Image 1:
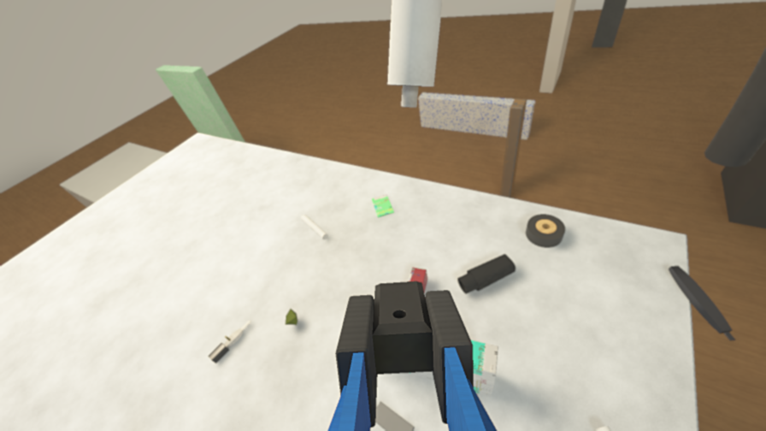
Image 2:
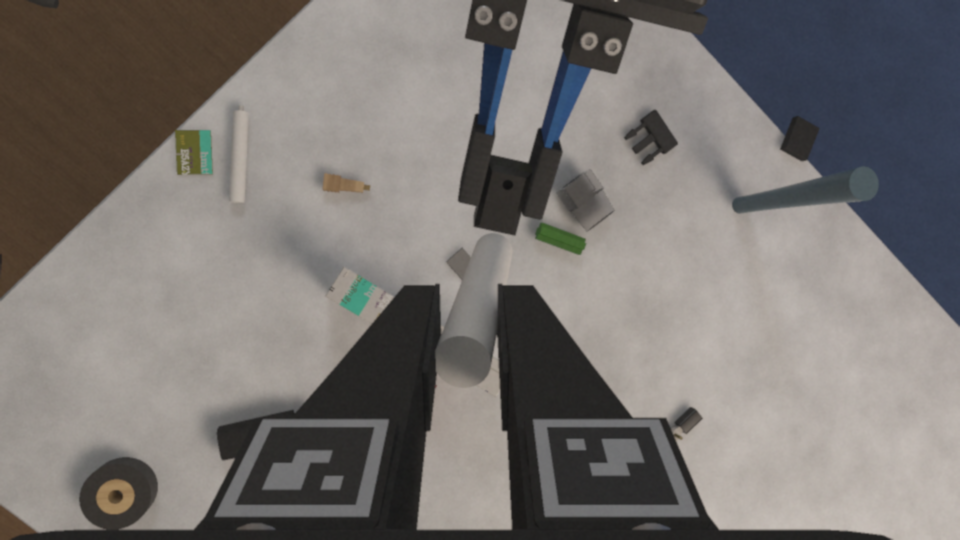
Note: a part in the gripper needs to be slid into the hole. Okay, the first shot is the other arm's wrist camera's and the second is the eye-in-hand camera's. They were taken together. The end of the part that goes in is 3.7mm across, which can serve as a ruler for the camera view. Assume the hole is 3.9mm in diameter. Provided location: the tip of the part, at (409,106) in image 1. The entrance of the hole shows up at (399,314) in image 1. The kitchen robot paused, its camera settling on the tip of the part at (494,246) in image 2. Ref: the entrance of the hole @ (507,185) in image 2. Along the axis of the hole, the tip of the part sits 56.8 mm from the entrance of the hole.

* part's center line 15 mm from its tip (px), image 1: (414,34)
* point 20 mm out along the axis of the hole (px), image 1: (395,251)
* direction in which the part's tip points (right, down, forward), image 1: [-0.05, 0.92, 0.38]
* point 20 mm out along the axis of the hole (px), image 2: (510,202)
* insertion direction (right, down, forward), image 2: [0.00, -0.41, 0.91]
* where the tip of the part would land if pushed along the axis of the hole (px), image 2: (491,188)
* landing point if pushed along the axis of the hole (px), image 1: (417,307)

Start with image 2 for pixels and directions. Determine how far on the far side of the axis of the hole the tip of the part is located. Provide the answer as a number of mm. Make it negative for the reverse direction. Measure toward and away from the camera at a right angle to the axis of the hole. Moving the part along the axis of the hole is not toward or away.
0.5

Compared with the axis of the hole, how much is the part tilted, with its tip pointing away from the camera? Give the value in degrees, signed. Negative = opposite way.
5

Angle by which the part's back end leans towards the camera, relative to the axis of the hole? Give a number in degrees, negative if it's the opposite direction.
5

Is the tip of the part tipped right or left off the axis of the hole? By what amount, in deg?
6° right

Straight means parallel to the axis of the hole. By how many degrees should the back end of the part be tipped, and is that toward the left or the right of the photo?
6°, toward the right.

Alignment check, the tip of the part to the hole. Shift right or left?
right
